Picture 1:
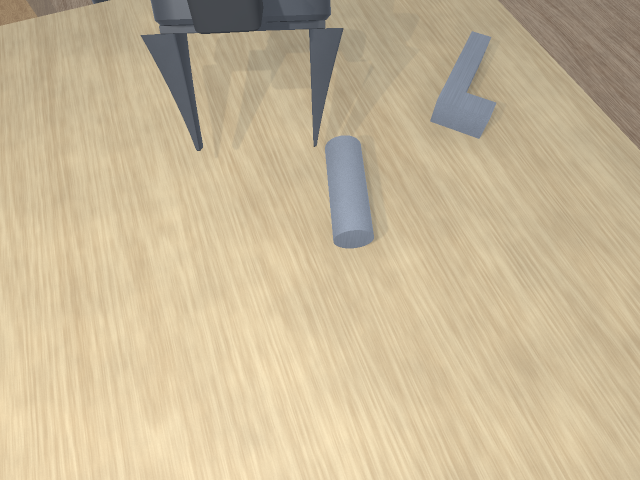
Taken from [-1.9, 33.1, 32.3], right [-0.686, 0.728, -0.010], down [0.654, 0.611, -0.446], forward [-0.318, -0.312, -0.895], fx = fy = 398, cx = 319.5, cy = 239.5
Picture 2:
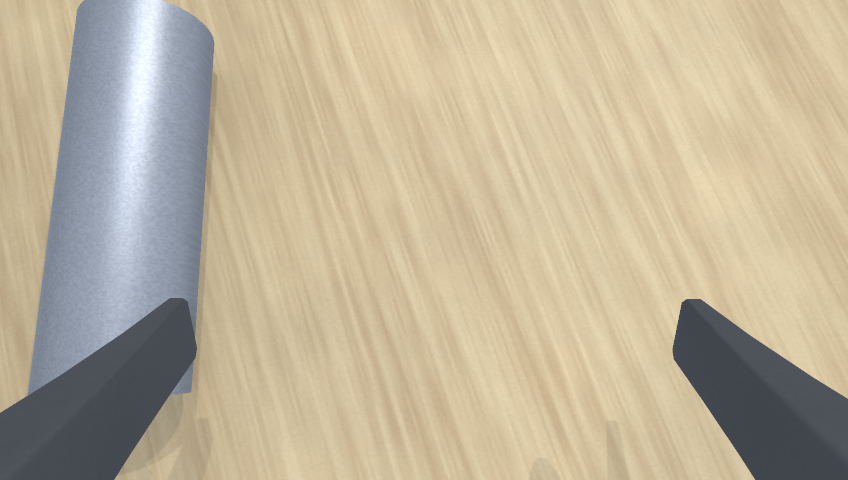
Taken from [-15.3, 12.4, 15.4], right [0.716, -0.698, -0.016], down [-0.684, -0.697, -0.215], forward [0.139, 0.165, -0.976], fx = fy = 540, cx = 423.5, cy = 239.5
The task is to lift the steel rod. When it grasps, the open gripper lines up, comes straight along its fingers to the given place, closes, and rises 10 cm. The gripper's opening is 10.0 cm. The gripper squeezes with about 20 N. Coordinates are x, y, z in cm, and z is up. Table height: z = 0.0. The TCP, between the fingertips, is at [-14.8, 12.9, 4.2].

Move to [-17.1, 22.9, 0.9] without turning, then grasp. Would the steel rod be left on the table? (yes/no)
no

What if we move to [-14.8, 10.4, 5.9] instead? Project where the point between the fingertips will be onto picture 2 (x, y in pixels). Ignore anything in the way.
[535, 425]

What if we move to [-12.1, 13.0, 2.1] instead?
[506, 251]

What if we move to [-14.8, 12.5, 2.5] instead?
[446, 344]

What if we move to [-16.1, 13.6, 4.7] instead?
[359, 346]

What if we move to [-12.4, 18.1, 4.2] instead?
[346, 87]

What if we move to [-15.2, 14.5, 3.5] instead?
[366, 288]

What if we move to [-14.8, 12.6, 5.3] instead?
[444, 334]
